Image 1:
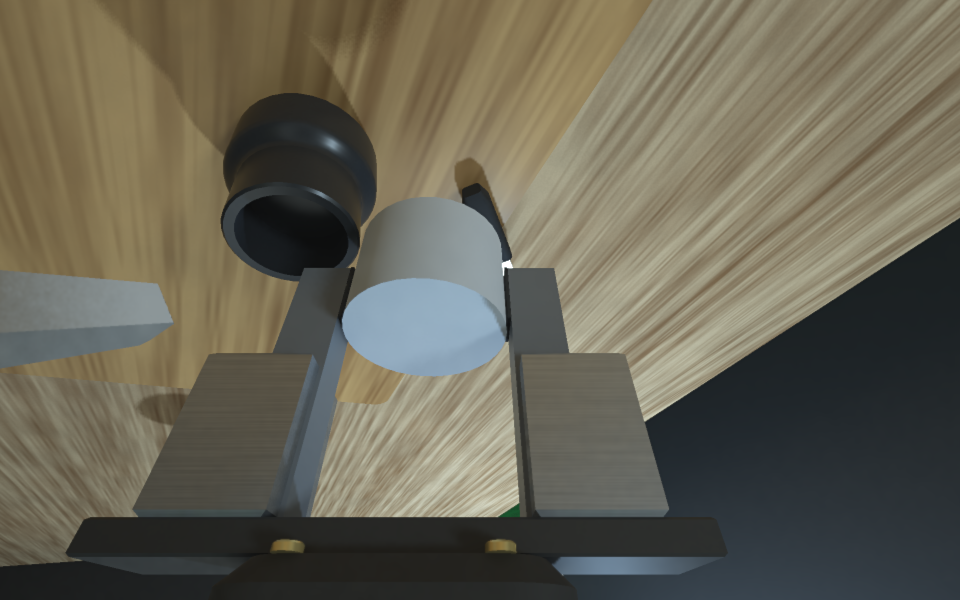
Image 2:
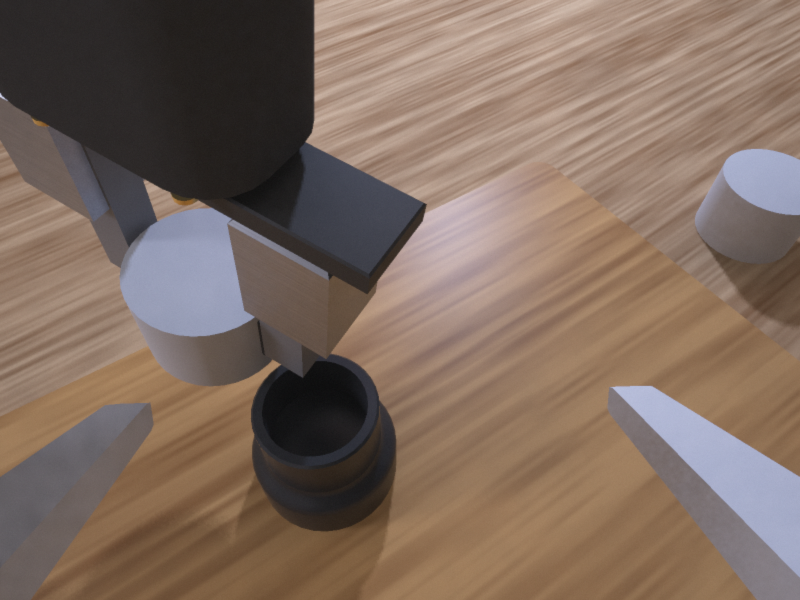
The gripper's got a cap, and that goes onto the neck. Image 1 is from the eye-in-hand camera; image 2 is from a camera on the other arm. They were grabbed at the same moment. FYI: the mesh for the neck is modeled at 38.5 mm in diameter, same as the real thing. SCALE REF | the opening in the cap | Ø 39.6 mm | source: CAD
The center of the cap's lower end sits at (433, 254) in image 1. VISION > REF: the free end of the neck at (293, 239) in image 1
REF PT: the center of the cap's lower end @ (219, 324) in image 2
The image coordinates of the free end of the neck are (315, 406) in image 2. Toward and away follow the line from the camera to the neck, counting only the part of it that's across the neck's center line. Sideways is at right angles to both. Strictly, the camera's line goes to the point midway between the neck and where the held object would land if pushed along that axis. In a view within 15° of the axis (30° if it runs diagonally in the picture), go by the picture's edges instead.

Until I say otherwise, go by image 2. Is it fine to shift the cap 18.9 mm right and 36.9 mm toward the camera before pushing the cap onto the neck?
No. Swing the cap's tail end 4° left and 7° away from the camera, pivoting on its leading end. Then make that move, and slide it straight on.
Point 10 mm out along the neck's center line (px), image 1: (288, 262)
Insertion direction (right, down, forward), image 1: [-0.14, -0.76, 0.63]
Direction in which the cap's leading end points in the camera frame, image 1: [0.00, -0.76, 0.65]
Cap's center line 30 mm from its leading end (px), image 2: (204, 270)
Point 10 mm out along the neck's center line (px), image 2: (311, 389)
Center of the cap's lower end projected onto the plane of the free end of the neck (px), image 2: (223, 333)
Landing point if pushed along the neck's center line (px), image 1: (431, 243)
